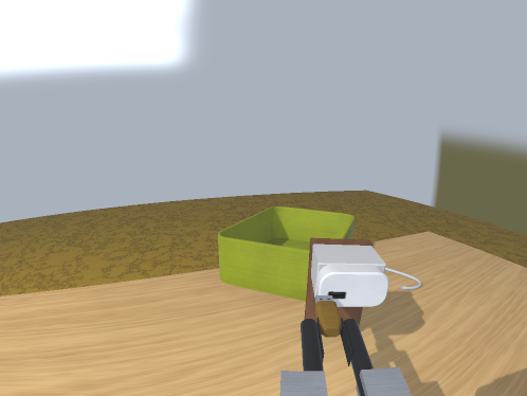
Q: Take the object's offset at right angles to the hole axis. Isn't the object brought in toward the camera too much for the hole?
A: Yes
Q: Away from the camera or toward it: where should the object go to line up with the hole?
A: Away from it
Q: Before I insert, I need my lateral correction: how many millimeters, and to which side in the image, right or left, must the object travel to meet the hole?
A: 9.8 mm, right
